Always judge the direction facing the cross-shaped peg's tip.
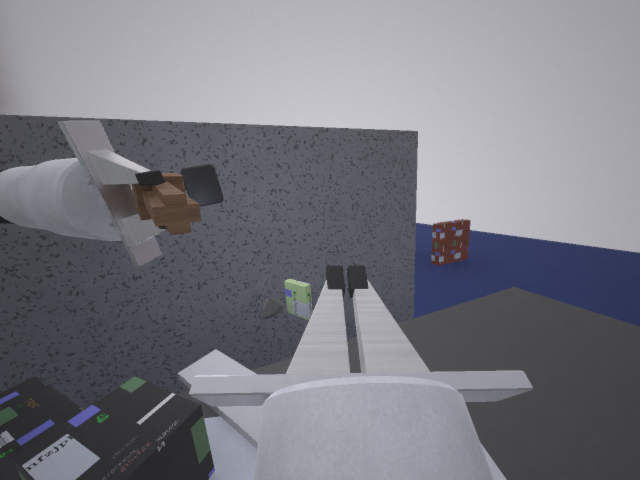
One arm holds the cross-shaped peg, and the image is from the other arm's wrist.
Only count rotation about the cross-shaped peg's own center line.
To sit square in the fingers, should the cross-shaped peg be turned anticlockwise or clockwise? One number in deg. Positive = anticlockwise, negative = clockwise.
10.5
